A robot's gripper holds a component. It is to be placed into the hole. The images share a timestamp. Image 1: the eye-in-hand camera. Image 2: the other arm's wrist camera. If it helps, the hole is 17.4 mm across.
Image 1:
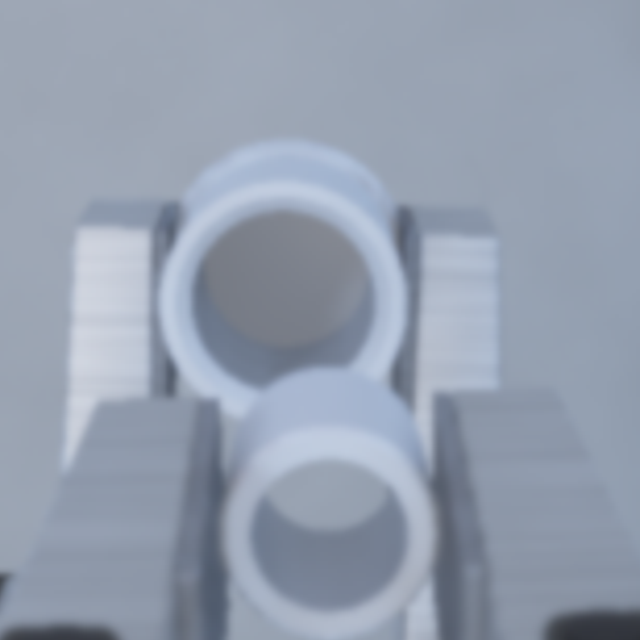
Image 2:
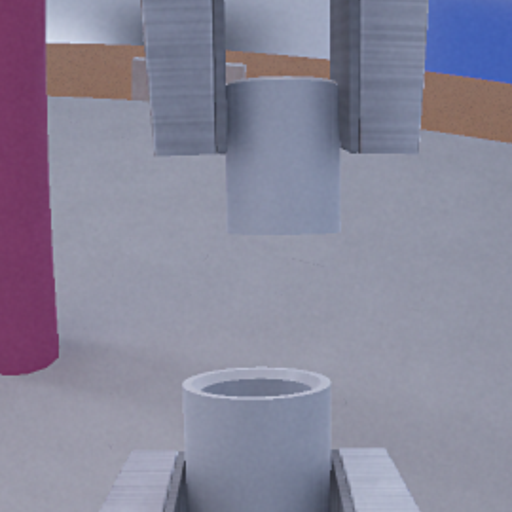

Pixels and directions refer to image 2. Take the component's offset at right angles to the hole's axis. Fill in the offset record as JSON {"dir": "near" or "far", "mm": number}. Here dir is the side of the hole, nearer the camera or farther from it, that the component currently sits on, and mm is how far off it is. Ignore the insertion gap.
{"dir": "near", "mm": 9}
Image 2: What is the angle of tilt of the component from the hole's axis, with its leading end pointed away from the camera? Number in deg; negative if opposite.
0.0
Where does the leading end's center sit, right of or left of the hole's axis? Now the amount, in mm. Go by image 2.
4 mm right
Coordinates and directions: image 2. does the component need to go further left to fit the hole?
yes
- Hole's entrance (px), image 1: (283, 305)
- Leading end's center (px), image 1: (327, 462)
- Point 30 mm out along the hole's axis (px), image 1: (277, 371)
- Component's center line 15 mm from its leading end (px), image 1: (329, 513)
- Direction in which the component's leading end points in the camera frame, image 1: [0.01, -0.20, 0.98]
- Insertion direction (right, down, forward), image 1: [0.01, -0.20, 0.98]
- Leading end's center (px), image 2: (283, 232)
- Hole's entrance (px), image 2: (256, 382)
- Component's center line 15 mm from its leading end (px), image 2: (282, 125)
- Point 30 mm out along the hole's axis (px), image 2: (252, 185)
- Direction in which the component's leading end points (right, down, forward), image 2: [0.02, 0.96, 0.28]
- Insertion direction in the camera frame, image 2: [0.02, 0.96, 0.28]
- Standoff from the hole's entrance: 23 mm
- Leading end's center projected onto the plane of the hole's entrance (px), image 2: (285, 394)
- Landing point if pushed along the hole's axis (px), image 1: (325, 400)
